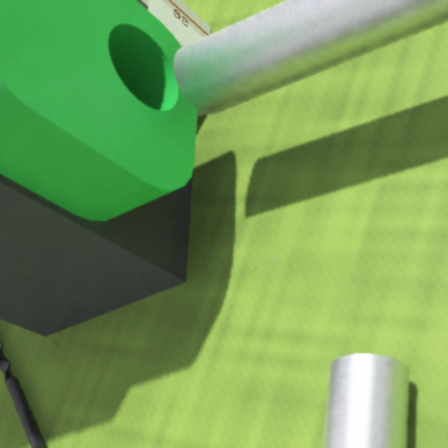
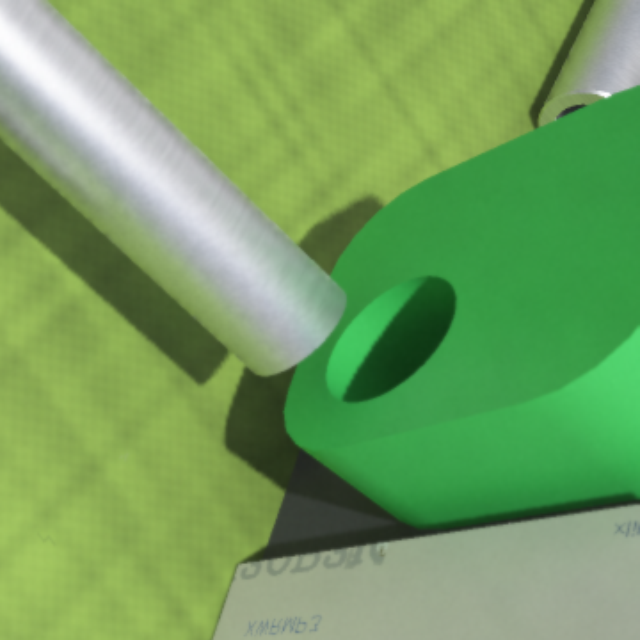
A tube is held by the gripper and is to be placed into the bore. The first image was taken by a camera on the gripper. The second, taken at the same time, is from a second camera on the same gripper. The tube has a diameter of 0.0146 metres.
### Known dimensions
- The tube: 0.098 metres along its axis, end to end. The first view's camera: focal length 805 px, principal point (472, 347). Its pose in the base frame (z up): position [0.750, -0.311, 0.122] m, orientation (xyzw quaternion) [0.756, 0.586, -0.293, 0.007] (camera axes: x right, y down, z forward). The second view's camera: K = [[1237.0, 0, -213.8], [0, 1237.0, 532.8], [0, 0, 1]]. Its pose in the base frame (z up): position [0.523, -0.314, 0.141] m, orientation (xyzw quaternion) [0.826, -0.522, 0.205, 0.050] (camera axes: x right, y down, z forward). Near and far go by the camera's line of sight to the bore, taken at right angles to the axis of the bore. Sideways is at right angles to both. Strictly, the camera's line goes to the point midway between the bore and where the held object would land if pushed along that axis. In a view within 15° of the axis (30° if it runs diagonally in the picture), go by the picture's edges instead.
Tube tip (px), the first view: (199, 80)
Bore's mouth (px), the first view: (144, 67)
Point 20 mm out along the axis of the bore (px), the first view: (218, 28)
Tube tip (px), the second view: (296, 331)
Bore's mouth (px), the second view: (388, 339)
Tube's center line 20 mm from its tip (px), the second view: (191, 230)
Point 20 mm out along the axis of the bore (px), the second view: (274, 248)
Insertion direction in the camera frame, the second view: [0.82, 0.50, 0.28]
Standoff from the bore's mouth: 6.5 mm
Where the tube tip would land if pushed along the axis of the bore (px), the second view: (331, 358)
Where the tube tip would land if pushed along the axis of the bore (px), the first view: (176, 92)

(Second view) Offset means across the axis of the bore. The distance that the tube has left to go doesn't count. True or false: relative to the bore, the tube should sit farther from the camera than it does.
False

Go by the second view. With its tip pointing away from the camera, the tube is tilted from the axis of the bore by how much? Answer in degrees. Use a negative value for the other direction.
-3.3

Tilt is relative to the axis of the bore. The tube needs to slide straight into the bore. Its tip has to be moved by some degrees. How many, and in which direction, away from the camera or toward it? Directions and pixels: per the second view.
3.3 degrees, away from the camera.

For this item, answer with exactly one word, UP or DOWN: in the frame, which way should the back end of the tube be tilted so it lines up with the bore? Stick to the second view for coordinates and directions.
DOWN

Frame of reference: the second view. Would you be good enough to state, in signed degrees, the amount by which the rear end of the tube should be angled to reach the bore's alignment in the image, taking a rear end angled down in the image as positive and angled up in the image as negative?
+4.9°

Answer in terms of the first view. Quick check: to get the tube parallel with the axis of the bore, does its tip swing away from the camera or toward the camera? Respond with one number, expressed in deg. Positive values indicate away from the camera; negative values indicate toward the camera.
-5.2

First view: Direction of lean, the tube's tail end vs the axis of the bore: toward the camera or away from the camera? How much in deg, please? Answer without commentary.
5.2° toward
